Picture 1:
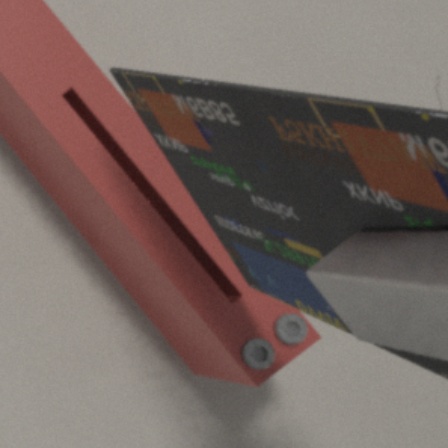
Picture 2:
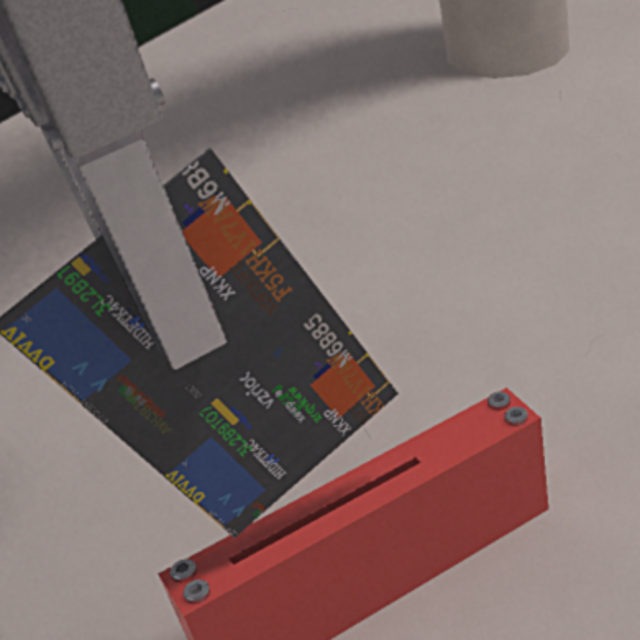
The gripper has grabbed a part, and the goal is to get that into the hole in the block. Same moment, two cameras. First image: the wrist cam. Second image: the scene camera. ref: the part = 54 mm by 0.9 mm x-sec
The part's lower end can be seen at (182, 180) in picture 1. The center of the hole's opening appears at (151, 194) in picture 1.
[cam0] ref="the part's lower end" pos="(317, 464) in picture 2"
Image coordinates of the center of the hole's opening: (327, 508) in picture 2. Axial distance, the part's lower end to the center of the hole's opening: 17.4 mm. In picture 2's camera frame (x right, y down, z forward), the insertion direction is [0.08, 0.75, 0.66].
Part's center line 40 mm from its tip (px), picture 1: (313, 223)
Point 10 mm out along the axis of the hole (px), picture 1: (166, 188)
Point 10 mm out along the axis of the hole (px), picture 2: (320, 482)
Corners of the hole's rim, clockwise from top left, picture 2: (228, 558), (415, 456), (420, 462), (233, 564)
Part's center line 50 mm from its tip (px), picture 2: (206, 345)
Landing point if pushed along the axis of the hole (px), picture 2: (330, 510)
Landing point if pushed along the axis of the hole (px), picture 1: (155, 190)
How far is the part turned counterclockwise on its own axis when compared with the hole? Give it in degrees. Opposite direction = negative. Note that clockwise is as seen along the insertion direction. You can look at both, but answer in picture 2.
0
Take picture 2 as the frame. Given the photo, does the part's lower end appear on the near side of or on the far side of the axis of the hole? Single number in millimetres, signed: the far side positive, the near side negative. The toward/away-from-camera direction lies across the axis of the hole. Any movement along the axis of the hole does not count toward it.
-1
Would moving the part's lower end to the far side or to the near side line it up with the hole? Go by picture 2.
Far side
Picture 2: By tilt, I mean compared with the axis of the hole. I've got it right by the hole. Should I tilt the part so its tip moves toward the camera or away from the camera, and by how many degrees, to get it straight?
Tip toward the camera, 5°
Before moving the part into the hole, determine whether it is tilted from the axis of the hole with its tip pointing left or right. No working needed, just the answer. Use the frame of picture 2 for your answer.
Right
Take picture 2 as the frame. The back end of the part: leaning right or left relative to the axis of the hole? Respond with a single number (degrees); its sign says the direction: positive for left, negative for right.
+19
